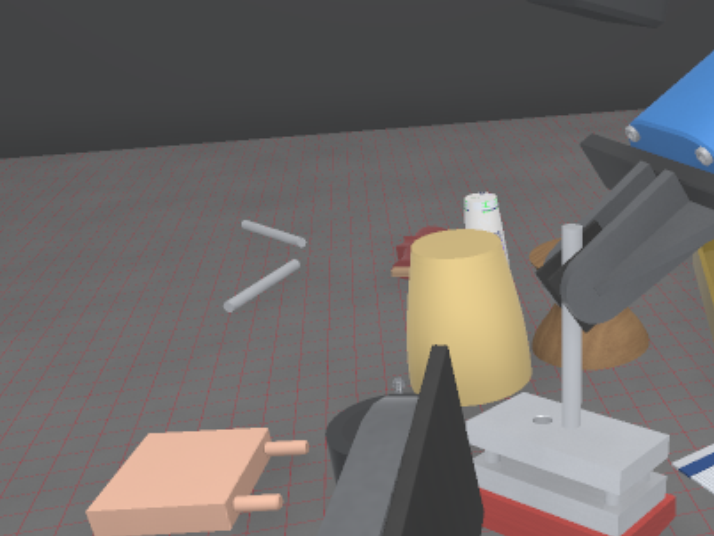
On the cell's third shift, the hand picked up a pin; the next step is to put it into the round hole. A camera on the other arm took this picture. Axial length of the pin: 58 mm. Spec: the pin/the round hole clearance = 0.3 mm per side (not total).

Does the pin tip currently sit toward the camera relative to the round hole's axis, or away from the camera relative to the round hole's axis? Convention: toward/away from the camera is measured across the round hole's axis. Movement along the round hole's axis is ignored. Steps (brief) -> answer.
Leading end at [571, 424], round hole at [542, 419]
Gap along the axis ≈ 7.4 mm
Pushed straight in, it lands at [570, 447]
Its miss has a component of 27.9 px toward the camera
Scale that way ≈ 1.48 px/mm
Offset = 27.9 / 1.48 = 18.9 mm
Final answer: toward

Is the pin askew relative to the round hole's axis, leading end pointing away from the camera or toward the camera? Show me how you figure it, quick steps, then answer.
If it were straight, the pin would be seen about 65° from end-on
It's seen about 62° from end-on
Its back end leans 65 - 62 = 3° toward the camera, so its leading end points away from the camera
Final answer: away

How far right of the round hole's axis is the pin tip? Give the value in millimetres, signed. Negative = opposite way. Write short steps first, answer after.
Leading end at [571, 424], round hole at [542, 419]
Gap along the axis ≈ 7.4 mm
Pushed straight in, it lands at [570, 447]
Its miss has a component of 28.8 px right
Scale that way ≈ 3.39 px/mm
Offset = 28.8 / 3.39 = 8.5 mm
Final answer: 8.5
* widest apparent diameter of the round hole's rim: 20 px
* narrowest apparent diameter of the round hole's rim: 8 px
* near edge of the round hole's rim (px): [542, 424]
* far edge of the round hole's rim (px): [542, 415]
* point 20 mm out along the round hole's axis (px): [543, 358]
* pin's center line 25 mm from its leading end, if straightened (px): [573, 341]
